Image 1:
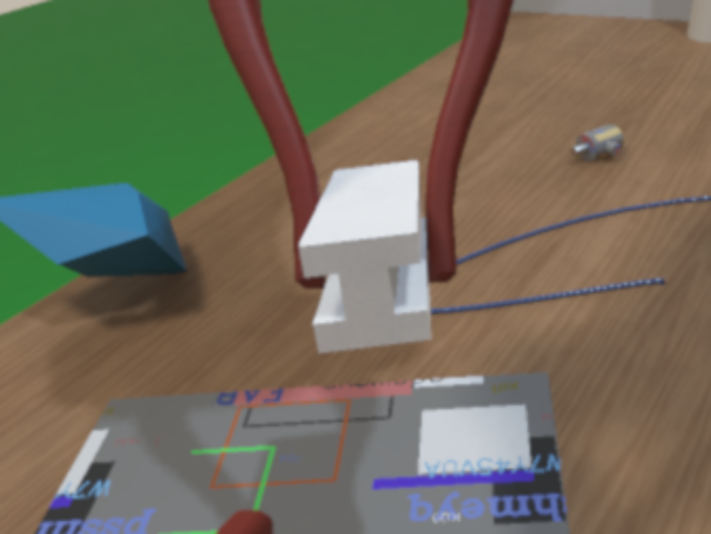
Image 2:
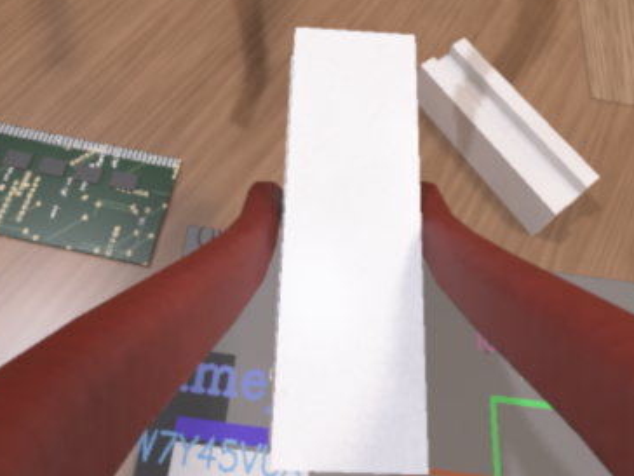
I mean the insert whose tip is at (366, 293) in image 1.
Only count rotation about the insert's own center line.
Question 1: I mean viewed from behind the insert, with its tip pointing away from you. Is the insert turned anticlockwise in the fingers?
no
